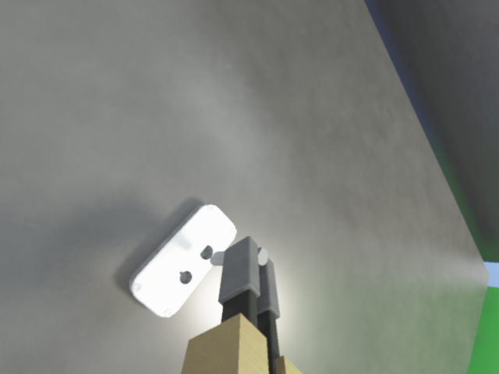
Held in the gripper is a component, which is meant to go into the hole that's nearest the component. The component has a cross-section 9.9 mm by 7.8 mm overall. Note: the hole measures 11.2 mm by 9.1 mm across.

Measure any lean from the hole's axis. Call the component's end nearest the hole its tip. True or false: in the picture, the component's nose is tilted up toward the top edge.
False

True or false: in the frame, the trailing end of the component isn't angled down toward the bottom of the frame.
True

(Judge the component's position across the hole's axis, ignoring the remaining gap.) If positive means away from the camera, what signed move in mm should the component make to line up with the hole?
+1.8 mm

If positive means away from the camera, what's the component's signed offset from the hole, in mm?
-1.8 mm

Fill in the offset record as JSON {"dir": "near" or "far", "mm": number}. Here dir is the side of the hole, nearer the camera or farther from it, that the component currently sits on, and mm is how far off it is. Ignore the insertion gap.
{"dir": "near", "mm": 1.8}

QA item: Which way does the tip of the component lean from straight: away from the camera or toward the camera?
The tip leans 10° toward the camera.

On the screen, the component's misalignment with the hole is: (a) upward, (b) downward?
(b) downward

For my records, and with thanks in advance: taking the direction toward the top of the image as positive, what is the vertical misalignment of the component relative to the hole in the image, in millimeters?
-3.1 mm
